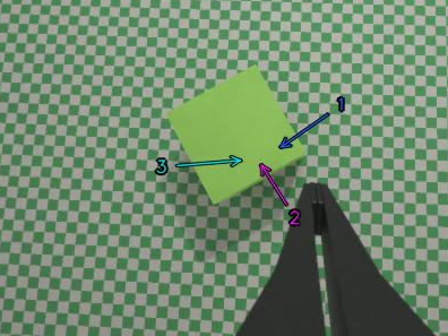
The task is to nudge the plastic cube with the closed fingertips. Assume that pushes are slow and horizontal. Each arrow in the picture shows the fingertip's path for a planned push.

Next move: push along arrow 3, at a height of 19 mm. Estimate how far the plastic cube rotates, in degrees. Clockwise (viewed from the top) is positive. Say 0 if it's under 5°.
-18
